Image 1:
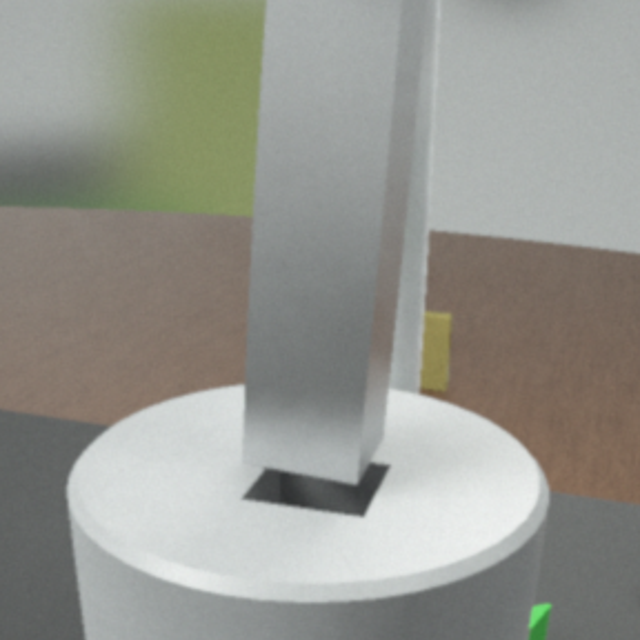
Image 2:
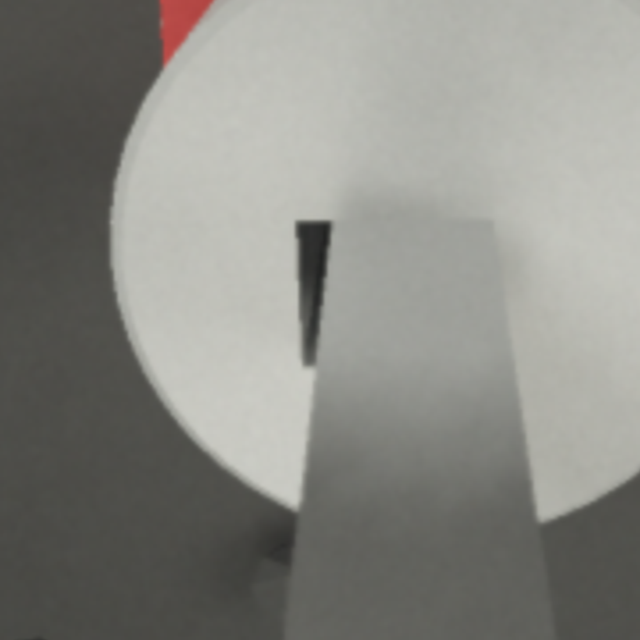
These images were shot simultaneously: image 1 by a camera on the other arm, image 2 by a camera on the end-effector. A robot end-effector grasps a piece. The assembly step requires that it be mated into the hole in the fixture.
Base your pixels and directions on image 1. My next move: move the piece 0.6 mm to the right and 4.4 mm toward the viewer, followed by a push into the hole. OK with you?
No. Swing the piece's back end 3 degrees to the left, pivoting on its leading end. Then make that move, and guide it straight in.

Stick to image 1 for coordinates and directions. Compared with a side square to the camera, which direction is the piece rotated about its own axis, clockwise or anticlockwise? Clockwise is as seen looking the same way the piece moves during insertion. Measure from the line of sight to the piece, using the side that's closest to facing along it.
Clockwise

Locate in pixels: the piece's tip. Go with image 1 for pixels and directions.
(315, 451)

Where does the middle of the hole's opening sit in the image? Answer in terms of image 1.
(319, 481)

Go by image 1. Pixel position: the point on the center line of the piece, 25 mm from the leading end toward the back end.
(327, 292)

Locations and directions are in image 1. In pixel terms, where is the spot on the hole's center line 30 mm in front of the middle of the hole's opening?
(322, 283)

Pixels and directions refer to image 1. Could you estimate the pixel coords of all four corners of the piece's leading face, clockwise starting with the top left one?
(279, 421), (383, 440), (356, 486), (241, 464)

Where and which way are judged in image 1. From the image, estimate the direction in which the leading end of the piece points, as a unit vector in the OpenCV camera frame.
[-0.07, 0.90, 0.42]

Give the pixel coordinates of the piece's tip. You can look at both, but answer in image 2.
(413, 290)

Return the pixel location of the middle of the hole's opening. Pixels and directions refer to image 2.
(378, 295)

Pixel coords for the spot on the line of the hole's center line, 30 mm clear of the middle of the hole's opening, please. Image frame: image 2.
(372, 416)

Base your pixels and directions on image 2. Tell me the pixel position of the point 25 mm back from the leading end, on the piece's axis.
(415, 402)

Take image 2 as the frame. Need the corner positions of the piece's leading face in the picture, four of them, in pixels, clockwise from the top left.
(333, 218), (492, 216), (491, 357), (338, 359)

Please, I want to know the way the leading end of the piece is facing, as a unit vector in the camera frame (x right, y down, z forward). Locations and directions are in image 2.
[-0.02, -0.32, 0.95]

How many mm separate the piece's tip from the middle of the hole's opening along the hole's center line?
2.9 mm

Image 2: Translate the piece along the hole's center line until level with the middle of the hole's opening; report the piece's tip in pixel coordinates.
(413, 280)

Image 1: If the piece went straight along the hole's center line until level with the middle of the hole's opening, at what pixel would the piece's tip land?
(315, 468)

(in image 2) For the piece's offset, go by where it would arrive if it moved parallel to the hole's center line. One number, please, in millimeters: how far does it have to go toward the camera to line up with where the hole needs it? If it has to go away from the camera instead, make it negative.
-1.9 mm

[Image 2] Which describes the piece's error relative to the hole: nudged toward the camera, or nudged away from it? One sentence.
It's nudged toward the camera.
